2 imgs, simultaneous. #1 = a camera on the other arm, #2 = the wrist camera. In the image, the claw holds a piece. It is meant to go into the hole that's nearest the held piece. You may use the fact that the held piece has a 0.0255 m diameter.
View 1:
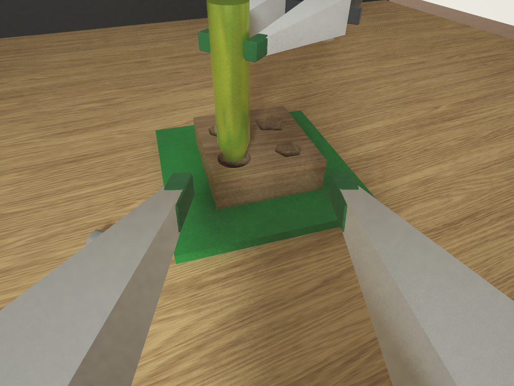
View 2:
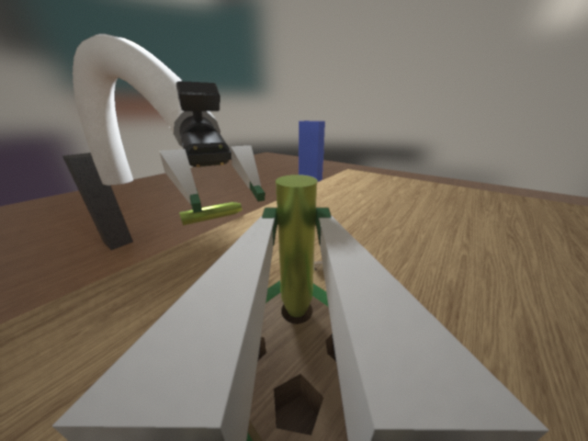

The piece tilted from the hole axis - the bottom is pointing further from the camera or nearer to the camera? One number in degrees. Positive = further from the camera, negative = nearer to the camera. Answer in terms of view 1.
0.0
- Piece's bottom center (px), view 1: (234, 156)
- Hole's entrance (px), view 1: (234, 158)
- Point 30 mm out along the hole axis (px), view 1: (232, 125)
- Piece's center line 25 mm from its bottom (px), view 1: (233, 128)
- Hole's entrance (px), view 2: (296, 310)
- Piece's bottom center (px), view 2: (296, 309)
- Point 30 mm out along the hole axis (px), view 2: (296, 283)
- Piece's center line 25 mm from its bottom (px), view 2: (296, 286)
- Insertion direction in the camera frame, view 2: [0.01, 0.89, 0.45]
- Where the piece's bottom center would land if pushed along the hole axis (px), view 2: (296, 310)
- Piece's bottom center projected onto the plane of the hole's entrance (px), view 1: (234, 157)
